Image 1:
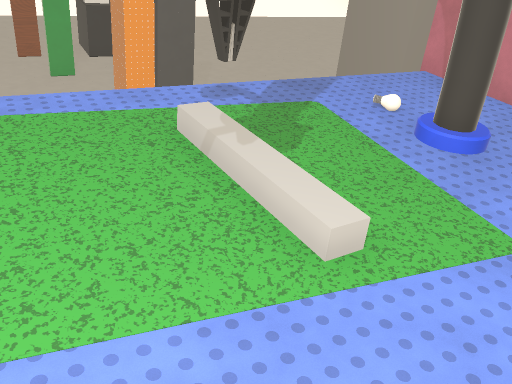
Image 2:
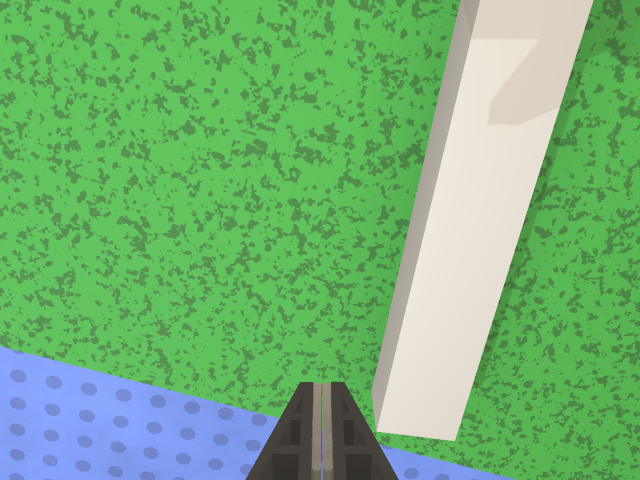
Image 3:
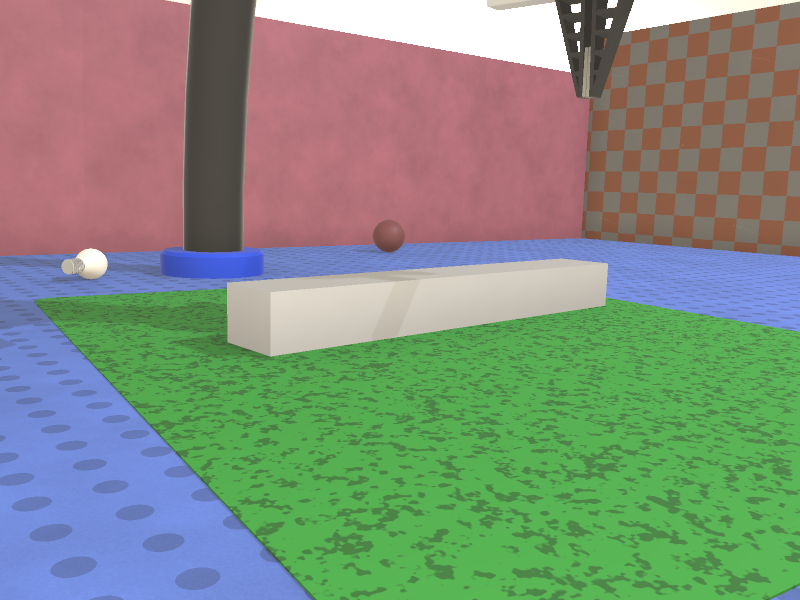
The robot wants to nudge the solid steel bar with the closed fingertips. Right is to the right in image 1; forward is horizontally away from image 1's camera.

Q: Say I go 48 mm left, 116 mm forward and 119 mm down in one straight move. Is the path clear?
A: Yes
